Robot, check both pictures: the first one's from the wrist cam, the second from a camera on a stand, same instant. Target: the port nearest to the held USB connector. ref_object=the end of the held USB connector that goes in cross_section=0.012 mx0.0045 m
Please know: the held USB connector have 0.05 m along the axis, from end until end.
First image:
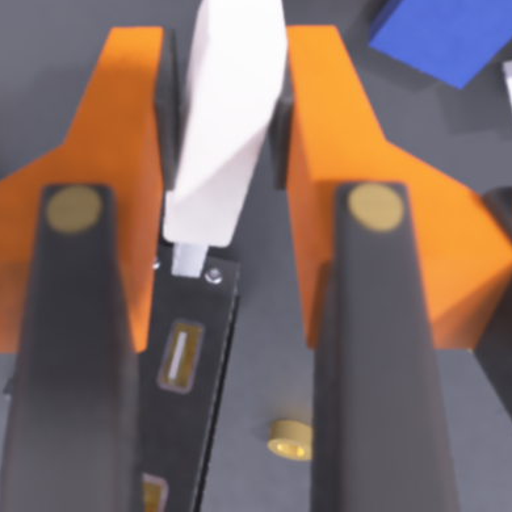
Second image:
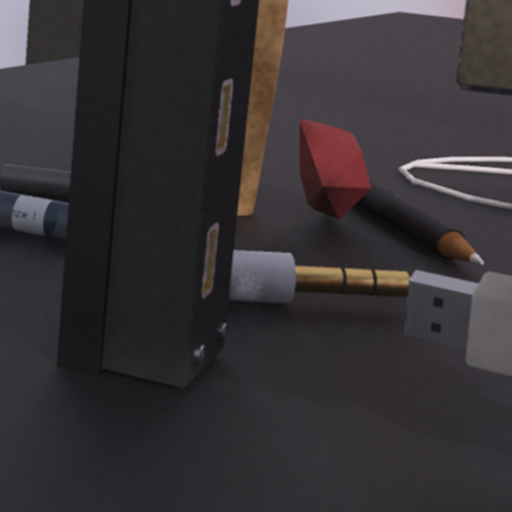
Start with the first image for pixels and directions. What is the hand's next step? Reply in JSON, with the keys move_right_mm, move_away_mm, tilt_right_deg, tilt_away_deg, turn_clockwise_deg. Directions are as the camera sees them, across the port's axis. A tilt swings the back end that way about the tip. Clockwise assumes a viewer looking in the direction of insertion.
{"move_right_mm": 0.2, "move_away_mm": -0.8, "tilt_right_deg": -6, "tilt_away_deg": 1, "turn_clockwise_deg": 12}
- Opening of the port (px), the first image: [181, 354]
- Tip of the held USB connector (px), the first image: [187, 243]
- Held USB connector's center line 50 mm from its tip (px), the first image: [245, 12]
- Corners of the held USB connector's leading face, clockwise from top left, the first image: [176, 212], [201, 215], [199, 277], [172, 275]
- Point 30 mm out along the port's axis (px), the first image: [186, 276]
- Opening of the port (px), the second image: [210, 260]
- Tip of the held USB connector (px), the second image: [409, 302]
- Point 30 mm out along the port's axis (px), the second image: [361, 289]
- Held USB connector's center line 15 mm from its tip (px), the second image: [492, 321]
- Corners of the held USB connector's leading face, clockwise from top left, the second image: [415, 269], [410, 325], [403, 335], [408, 279]
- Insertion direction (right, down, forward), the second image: [-0.90, -0.15, 0.42]
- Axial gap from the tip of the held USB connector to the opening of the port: 39.1 mm
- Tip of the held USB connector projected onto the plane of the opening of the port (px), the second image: [210, 263]
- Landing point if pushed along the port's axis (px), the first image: [181, 350]

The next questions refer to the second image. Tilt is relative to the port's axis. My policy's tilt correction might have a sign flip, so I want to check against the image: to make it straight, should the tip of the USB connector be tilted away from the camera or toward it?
The tip should be tilted toward the camera.

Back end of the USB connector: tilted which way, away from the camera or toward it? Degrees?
Toward the camera, 5.9°
